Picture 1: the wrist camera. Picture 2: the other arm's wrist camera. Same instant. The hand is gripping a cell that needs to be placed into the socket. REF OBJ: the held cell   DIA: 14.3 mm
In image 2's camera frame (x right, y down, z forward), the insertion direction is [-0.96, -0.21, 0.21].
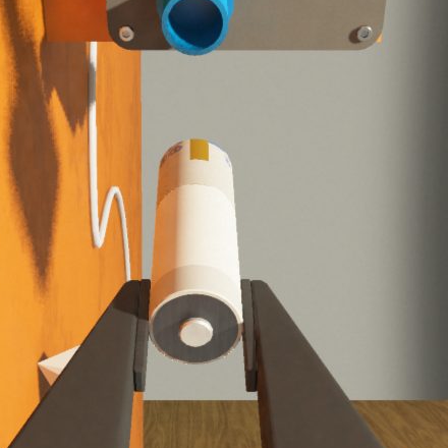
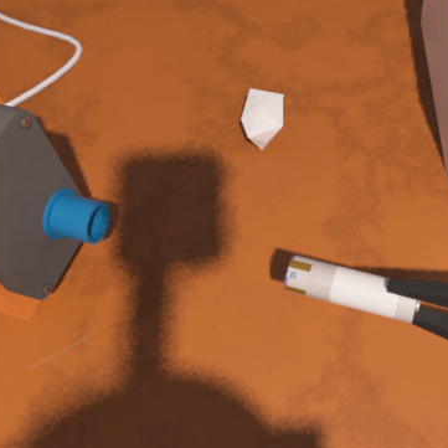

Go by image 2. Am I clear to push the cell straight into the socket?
Yes. It's lined up and straight, so guide it straight in.
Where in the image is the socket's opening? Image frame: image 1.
(195, 23)
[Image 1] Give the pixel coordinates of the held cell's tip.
(195, 171)
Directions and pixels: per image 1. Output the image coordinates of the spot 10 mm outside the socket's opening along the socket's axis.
(195, 36)
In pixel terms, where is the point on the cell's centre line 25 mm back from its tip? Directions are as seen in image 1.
(195, 240)
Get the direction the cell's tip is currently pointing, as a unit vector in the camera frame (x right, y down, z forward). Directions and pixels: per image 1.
[0.00, -0.57, 0.82]
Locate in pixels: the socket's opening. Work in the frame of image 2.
(98, 223)
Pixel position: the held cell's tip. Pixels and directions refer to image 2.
(289, 272)
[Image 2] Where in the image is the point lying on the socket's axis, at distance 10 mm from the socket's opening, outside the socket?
(119, 228)
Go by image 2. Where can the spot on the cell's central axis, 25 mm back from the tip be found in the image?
(351, 288)
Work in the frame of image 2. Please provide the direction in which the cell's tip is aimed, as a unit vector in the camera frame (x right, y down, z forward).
[-0.96, -0.21, 0.21]
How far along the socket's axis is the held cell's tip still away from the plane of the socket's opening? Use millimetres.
85.1 mm
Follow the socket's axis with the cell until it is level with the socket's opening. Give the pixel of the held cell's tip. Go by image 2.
(98, 223)
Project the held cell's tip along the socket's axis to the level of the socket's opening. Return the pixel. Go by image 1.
(195, 22)
